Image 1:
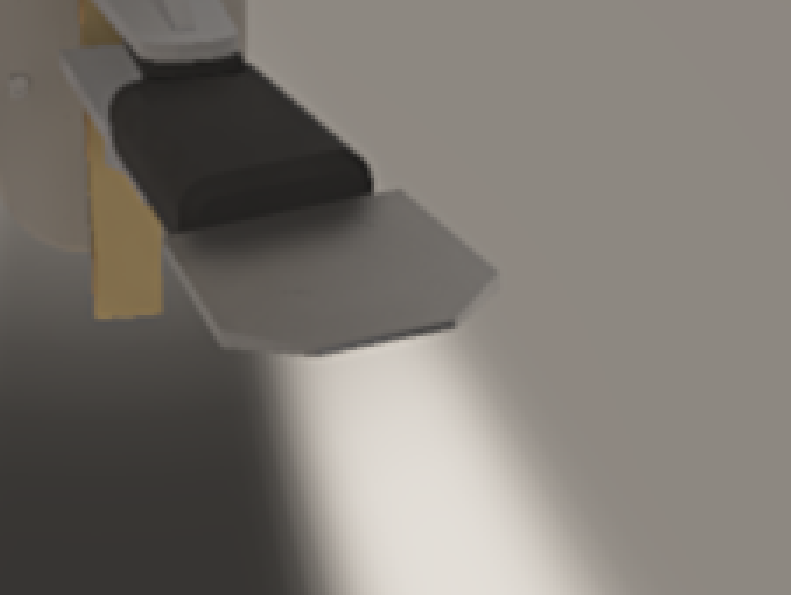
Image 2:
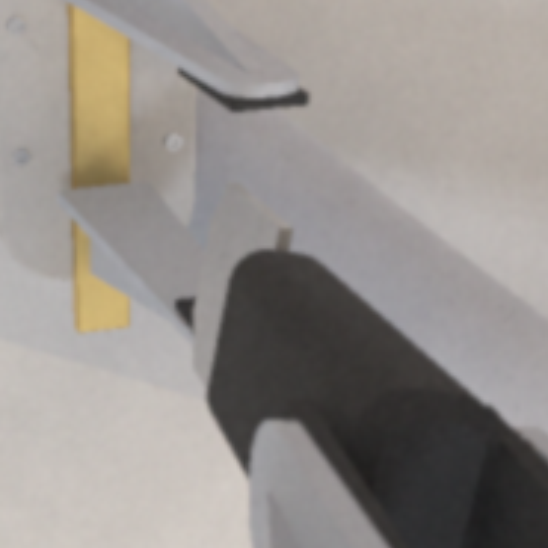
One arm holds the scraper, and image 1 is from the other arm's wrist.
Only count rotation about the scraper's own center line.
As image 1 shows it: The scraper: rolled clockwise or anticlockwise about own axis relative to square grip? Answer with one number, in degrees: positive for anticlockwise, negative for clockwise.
6
